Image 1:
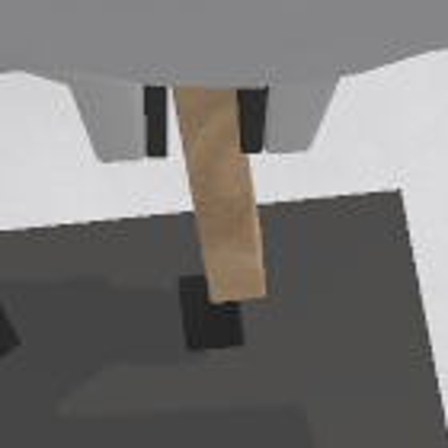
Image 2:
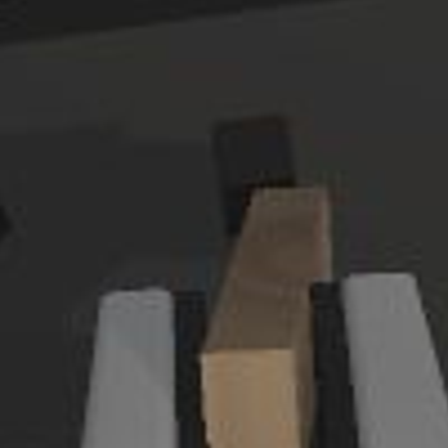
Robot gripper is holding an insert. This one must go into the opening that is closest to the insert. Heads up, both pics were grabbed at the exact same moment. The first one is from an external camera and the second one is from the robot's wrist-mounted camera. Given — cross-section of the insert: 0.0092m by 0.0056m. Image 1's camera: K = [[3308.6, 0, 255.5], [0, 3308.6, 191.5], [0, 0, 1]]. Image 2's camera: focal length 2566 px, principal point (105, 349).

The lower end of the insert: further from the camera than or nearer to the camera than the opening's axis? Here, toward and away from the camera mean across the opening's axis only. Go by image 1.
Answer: nearer
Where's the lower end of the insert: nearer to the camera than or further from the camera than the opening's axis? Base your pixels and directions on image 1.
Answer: nearer
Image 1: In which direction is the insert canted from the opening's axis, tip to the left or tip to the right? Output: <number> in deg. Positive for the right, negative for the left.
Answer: 5
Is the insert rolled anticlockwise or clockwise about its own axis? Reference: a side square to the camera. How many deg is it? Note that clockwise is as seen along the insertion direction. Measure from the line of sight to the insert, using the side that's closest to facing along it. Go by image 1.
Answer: clockwise, 4°
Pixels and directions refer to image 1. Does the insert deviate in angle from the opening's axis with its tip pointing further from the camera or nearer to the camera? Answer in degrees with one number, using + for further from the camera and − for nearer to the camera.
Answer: 1
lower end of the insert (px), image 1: (235, 263)
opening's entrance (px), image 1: (210, 311)
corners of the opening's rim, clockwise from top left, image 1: (176, 277), (234, 271), (245, 345), (186, 352)
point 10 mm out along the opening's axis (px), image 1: (209, 255)
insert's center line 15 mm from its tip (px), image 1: (220, 176)
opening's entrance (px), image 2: (256, 177)
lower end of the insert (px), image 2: (294, 246)
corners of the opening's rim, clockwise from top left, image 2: (210, 123), (286, 113), (301, 230), (226, 240)
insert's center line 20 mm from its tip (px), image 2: (276, 317)
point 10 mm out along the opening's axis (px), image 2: (258, 204)
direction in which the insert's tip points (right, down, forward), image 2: [0.13, -0.29, 0.95]
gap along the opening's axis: 12.4 mm
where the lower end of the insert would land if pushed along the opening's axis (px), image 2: (289, 209)
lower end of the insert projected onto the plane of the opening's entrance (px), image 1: (236, 332)
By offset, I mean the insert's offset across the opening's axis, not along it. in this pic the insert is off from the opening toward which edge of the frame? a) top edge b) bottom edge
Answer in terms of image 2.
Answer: b
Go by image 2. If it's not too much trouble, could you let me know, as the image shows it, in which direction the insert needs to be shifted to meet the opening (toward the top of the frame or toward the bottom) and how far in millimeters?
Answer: Toward the top of the frame, 2.7 mm
